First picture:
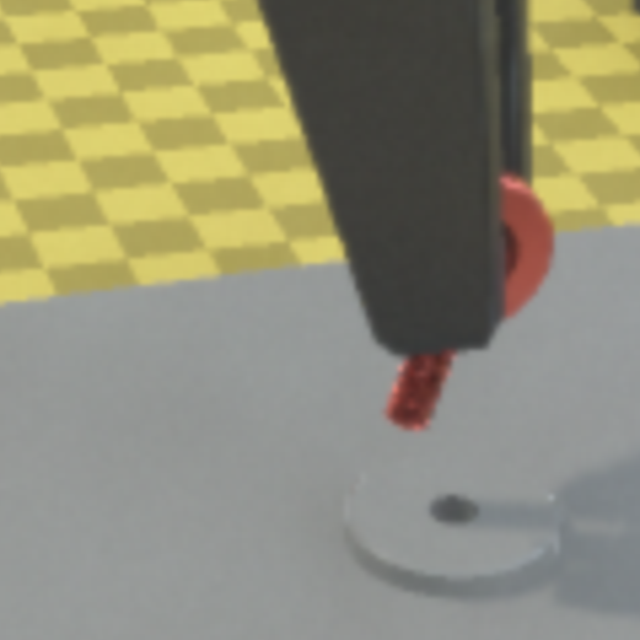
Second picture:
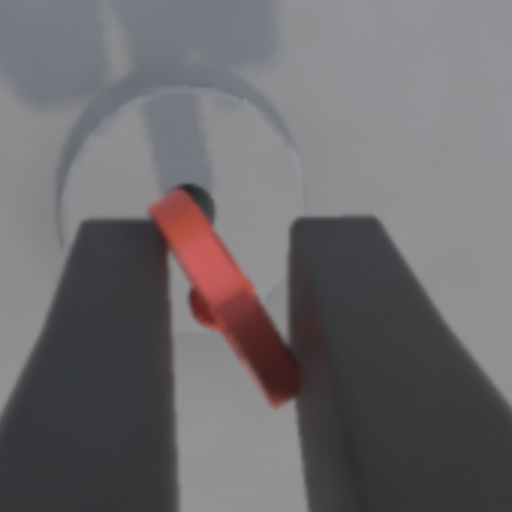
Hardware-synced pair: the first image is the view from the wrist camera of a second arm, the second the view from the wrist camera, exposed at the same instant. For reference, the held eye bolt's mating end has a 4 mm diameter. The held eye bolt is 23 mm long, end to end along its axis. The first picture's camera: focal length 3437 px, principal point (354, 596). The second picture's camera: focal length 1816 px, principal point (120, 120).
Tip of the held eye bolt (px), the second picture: (217, 299)
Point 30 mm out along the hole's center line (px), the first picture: (472, 193)
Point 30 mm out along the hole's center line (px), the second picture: (311, 314)
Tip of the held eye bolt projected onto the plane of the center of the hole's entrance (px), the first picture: (401, 502)
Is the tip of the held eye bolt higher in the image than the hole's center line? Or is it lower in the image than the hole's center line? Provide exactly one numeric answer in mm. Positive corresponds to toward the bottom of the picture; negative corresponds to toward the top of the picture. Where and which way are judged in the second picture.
4.4
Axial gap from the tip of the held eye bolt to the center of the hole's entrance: 8.2 mm
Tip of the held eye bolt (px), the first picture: (405, 420)
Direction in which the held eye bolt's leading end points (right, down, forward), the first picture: [-0.32, 0.84, 0.44]
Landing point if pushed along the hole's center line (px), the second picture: (189, 273)
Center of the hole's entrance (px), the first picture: (453, 510)
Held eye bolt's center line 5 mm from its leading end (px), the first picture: (425, 367)
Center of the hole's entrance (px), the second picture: (187, 213)
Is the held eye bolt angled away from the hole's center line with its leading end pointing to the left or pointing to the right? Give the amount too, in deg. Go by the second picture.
Right, 12 degrees
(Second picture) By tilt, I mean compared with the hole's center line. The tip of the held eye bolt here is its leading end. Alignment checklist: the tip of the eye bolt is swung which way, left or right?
right
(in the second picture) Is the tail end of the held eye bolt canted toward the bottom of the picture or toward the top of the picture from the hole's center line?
Up
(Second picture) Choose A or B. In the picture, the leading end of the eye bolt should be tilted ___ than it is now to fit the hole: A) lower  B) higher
B
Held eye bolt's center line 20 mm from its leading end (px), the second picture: (230, 297)
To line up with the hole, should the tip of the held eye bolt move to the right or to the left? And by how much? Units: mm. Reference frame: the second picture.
Left, 0.2 mm
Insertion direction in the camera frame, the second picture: [-0.19, -0.14, 0.97]
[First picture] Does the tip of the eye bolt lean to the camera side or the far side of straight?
It leans to the camera side, by 9°.
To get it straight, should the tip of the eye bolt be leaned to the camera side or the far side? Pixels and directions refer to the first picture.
Lean it 9° to the far side.
